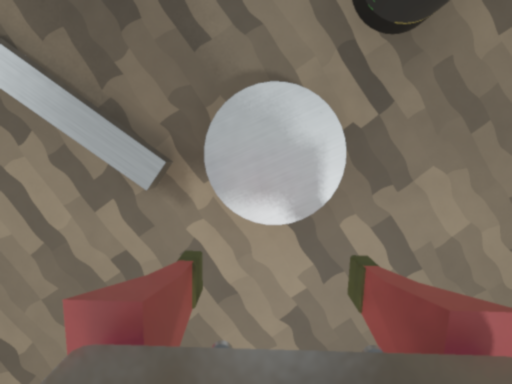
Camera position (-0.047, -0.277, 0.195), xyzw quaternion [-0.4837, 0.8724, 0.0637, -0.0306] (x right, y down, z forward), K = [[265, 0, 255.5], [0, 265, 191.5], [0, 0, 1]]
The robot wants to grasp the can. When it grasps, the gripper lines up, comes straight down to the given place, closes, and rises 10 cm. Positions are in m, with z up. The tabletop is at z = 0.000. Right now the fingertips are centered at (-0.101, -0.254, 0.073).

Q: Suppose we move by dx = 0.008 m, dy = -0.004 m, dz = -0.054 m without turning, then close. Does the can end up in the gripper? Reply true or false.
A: false

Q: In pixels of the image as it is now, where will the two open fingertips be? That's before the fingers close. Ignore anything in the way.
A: (217, 224) and (320, 227)

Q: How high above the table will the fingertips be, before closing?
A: 0.018 m

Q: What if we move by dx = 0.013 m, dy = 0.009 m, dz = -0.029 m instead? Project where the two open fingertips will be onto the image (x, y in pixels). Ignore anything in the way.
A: (188, 240) and (307, 243)
